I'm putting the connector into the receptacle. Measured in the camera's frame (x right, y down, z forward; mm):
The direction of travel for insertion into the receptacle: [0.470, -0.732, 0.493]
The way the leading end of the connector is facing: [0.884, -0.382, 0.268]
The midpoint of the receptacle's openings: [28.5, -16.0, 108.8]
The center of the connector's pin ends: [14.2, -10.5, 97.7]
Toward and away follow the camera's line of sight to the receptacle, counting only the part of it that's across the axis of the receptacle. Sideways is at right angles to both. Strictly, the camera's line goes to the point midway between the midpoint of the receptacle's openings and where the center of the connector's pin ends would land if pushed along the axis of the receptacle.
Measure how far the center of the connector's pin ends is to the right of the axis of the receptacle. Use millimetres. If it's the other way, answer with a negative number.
-8.5

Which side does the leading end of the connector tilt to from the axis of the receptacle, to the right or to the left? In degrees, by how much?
right, 34°

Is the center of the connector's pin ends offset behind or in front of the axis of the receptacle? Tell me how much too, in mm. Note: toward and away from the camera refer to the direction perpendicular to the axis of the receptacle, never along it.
in front, 4.8 mm
